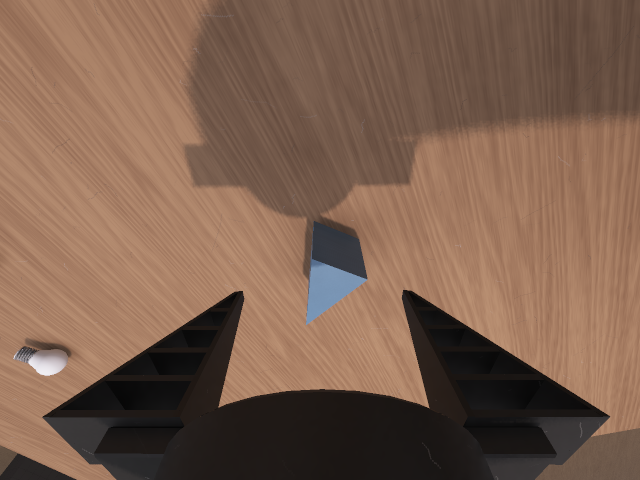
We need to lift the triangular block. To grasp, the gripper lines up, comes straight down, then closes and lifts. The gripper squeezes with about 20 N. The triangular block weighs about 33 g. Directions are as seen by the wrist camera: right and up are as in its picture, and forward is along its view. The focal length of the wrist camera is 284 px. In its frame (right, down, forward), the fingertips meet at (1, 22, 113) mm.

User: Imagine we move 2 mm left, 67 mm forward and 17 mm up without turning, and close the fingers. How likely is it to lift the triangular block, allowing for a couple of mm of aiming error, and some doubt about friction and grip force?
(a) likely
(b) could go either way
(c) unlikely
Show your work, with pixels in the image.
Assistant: Open fingertips: (269, 247) and (369, 247)
Their height above the table: 17 mm
Way in: clear.
The fingers overlap it by 26 mm from their tips.
Width at the pads: 31 mm
Once gripped, the pads press on it head-on.
Weight: about 33 g
Center of mass: (327, 266), 13 mm horizontally from the middle of where it's gripped
The pads can hold that.
Answer: a
